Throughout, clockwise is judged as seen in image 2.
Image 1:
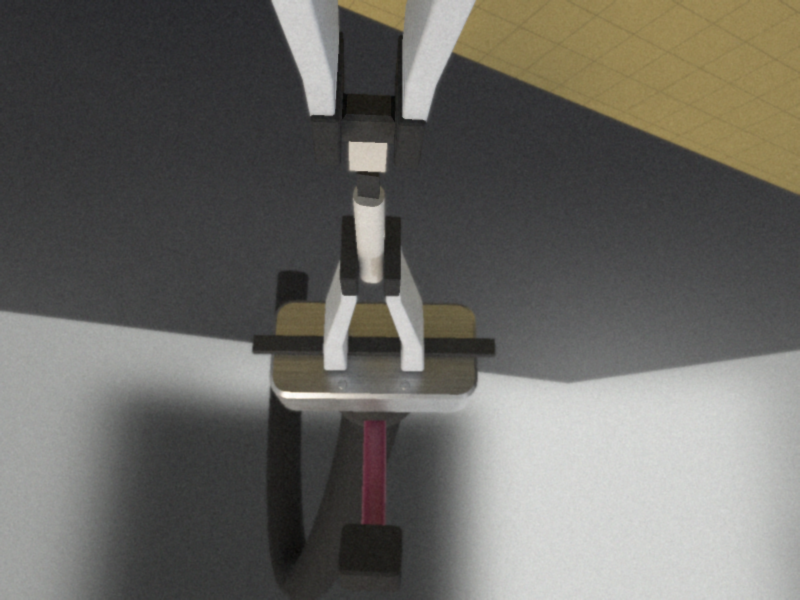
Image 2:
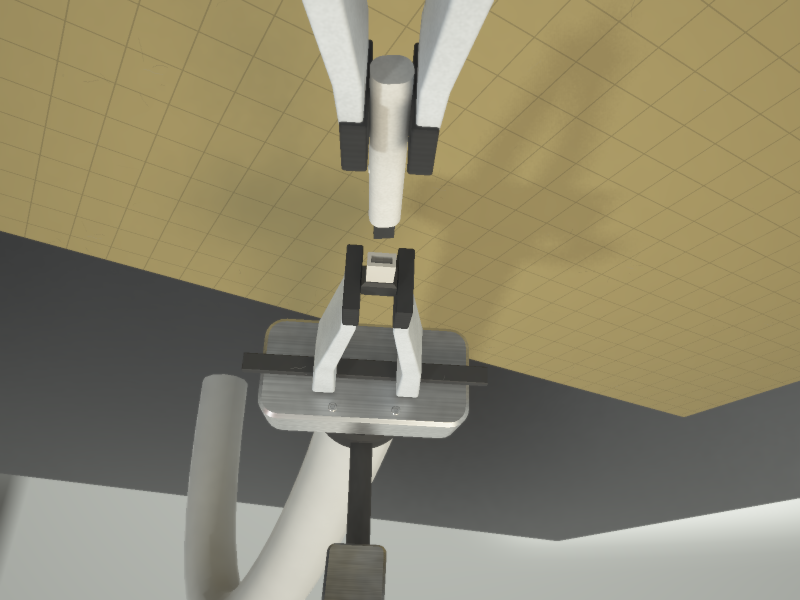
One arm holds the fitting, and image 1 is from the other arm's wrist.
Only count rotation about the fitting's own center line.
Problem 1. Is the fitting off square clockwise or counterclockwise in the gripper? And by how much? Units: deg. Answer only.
7 degrees counterclockwise
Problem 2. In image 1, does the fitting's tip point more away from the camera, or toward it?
toward
